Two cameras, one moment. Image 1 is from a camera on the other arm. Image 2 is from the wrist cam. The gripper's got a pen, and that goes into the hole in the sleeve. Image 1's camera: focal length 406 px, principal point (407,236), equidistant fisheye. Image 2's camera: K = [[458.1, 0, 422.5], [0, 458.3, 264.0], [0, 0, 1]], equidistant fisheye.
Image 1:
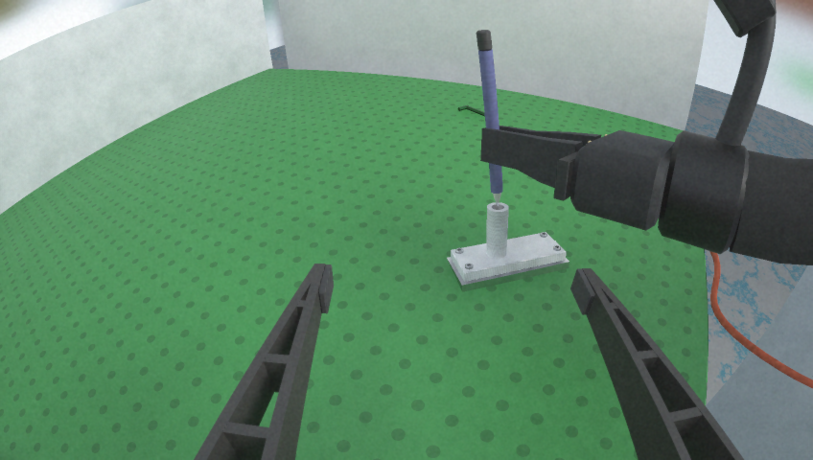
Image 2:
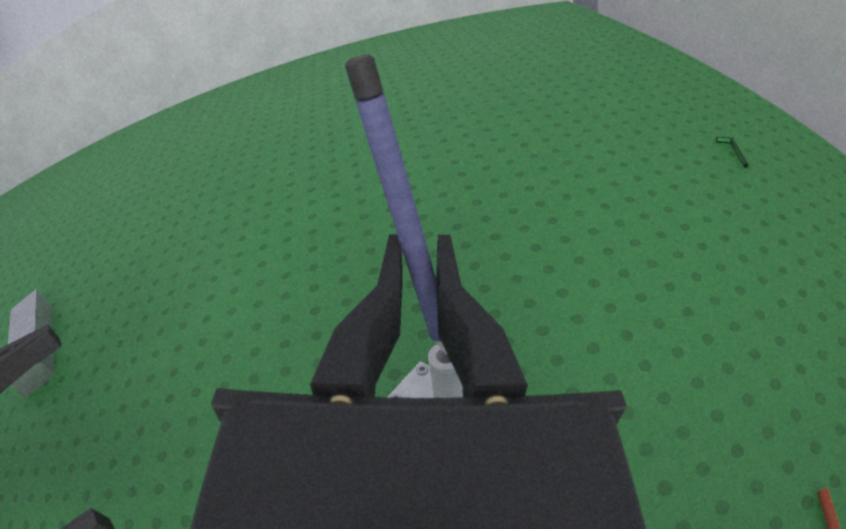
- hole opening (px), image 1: (497,207)
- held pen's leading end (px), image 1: (497,205)
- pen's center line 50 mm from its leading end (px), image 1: (493,139)
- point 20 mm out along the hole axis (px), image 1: (498,180)
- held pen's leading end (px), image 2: (446,353)
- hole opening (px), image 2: (446,355)
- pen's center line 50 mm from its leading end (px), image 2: (417,258)
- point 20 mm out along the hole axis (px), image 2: (443,321)
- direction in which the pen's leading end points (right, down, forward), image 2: [0.23, 0.78, 0.59]
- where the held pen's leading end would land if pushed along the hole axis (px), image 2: (446,355)
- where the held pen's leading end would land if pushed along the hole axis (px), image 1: (497,207)

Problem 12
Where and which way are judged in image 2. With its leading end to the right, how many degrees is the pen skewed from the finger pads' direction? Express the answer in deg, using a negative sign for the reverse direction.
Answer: 14

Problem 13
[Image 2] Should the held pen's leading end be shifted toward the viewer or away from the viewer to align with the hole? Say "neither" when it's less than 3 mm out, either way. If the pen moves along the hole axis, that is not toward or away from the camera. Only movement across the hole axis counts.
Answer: neither

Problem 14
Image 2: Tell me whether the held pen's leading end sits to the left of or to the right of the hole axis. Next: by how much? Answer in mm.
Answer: left, 0.1 mm

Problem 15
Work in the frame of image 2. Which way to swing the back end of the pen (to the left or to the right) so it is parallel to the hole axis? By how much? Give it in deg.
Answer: right, 7°

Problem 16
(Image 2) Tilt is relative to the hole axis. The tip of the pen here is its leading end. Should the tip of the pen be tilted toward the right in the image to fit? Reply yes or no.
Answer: no
